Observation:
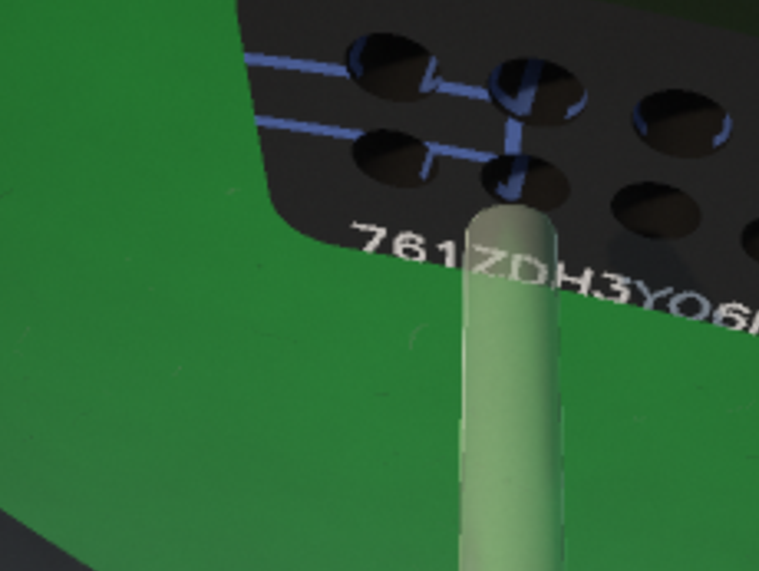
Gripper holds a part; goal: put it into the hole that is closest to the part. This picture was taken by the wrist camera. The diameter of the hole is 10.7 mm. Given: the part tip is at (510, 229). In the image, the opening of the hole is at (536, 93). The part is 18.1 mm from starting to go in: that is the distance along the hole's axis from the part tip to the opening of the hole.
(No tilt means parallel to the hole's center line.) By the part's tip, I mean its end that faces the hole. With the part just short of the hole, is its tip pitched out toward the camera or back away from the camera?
Back away from the camera
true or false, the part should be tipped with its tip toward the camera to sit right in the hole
true
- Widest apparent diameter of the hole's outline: 101 px
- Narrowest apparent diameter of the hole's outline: 67 px
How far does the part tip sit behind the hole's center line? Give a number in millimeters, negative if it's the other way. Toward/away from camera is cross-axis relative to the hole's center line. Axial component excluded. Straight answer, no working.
+0.5
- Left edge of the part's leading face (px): (470, 225)
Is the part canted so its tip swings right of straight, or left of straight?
Left
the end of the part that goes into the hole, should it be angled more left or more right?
right
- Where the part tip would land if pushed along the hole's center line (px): (546, 99)
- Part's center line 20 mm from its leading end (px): (511, 408)
